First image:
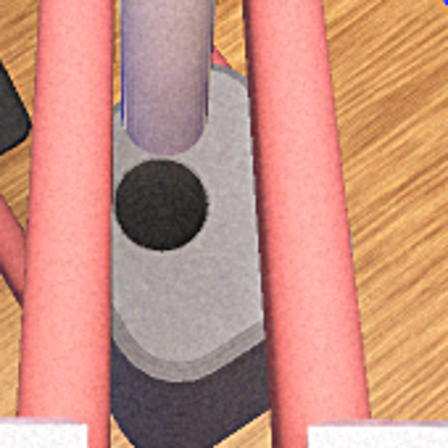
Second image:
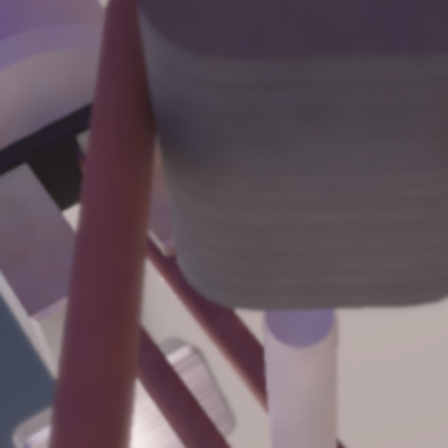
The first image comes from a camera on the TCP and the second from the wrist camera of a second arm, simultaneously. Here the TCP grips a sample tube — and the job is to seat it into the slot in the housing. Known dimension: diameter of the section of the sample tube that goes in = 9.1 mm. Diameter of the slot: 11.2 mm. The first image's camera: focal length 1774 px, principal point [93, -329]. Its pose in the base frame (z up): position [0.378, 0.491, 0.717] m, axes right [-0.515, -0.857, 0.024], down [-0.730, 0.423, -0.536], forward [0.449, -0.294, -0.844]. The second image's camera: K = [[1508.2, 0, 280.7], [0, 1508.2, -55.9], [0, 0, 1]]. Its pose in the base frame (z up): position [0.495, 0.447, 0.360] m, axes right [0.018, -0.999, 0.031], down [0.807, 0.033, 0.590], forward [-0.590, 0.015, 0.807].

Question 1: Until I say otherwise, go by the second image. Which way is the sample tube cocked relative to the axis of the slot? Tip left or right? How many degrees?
0.0°
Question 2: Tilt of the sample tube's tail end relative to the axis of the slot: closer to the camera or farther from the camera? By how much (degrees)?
0.0°
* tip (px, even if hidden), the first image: [164, 117]
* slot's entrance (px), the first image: [161, 203]
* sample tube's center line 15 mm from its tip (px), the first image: [166, 60]
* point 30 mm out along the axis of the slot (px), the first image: [163, 107]
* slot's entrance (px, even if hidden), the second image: [300, 192]
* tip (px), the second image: [299, 315]
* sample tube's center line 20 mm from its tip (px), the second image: [302, 386]
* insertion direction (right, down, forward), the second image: [-0.02, -0.65, -0.76]
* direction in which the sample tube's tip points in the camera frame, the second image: [-0.02, -0.65, -0.76]
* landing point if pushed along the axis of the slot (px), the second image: [296, 186]
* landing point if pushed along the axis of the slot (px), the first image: [161, 210]
